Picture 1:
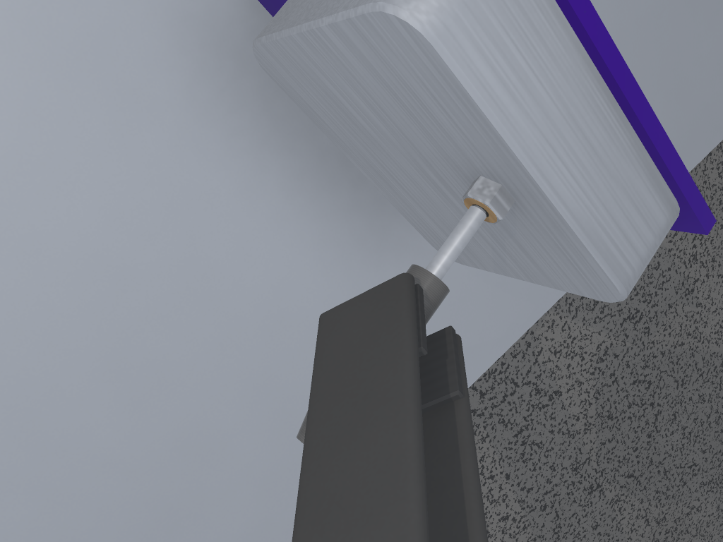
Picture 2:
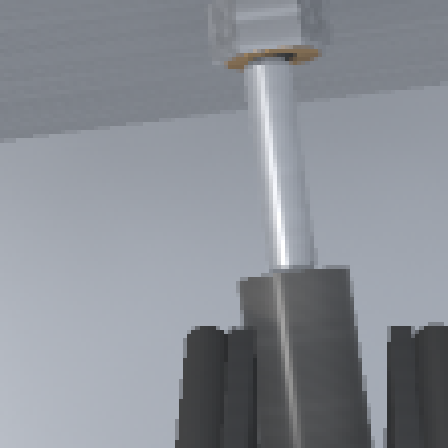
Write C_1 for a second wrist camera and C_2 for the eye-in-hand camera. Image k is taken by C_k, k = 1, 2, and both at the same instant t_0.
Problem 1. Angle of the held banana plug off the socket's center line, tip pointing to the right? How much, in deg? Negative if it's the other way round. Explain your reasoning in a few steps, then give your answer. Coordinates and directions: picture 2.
Tip at (266, 60)
30 mm back along its center line: (311, 417)
If it were straight, that would be at (311, 417)
The difference has a component of 0.7 px to the right
At about 12.11 px/mm, that's 0.7 / 12.11 = 0.1 mm
Its tail end leans asin(0.1 / 30) = 0° that way
=> 0
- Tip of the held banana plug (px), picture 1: (480, 209)
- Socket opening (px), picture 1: (480, 210)
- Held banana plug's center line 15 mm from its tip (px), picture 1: (438, 266)
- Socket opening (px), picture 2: (273, 58)
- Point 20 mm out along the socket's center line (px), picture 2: (302, 294)
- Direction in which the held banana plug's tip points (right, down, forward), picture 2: [-0.12, -0.99, 0.04]
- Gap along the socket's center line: 0.2 mm
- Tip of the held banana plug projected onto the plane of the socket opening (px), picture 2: (266, 58)
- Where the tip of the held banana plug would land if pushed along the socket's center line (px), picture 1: (480, 209)
